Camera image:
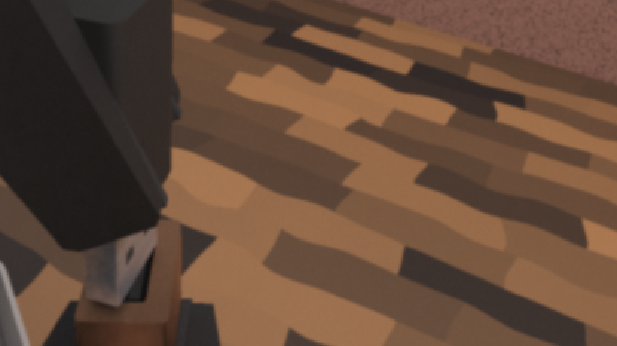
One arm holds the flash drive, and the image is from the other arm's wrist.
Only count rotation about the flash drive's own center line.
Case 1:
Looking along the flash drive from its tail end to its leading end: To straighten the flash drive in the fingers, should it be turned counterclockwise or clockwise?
Counterclockwise
